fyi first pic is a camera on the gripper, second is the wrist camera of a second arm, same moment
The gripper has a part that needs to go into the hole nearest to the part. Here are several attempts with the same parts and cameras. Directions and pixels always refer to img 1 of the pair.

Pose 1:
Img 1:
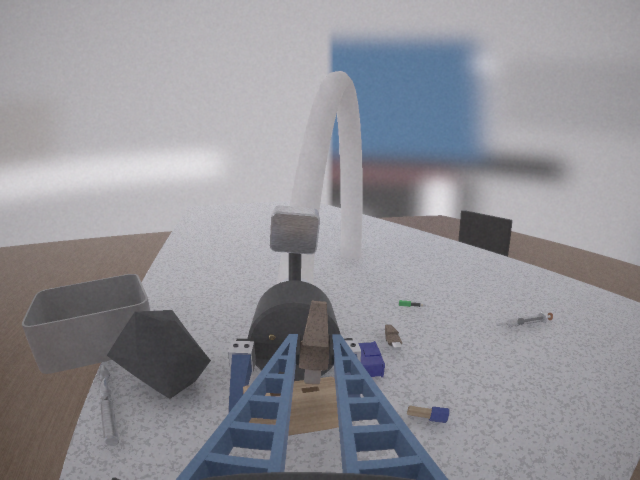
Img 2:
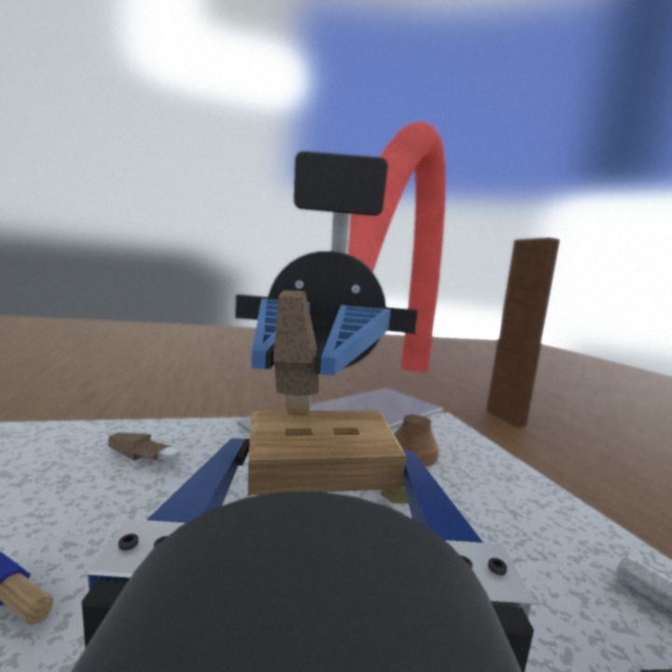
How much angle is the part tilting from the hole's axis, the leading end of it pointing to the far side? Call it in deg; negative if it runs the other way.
-7
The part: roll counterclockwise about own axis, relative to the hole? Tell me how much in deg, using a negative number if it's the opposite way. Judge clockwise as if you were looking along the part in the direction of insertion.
-14
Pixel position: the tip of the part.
(311, 382)
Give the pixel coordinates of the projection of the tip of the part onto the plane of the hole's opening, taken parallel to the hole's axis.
(312, 392)
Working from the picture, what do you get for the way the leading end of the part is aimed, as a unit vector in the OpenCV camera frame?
[-0.09, 1.00, -0.03]

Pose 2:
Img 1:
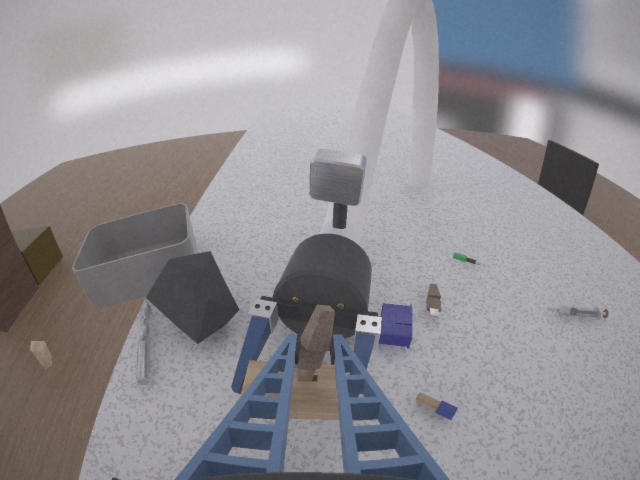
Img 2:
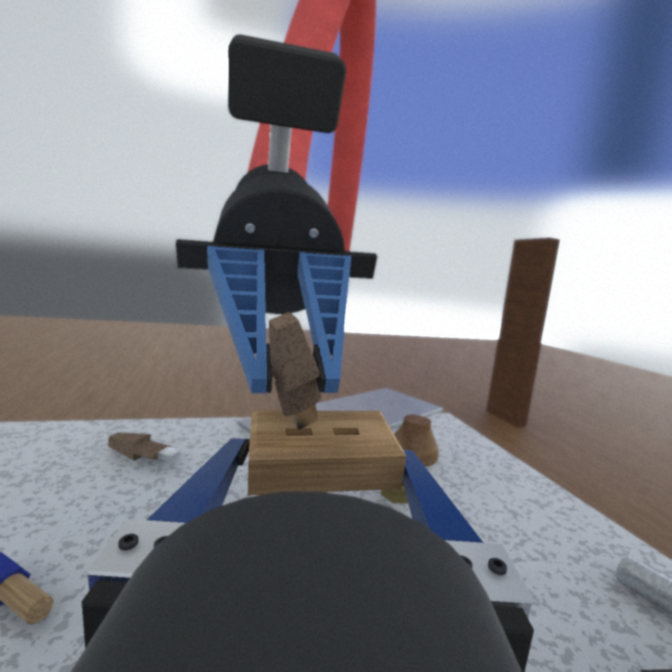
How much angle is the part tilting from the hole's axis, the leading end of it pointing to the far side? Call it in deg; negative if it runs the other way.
-15
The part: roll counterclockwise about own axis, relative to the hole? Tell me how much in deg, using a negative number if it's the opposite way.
21
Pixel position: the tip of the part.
(303, 379)
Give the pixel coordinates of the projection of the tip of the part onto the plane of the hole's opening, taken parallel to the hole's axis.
(303, 381)
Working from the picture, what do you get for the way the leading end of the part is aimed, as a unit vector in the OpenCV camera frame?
[-0.26, 0.95, 0.15]
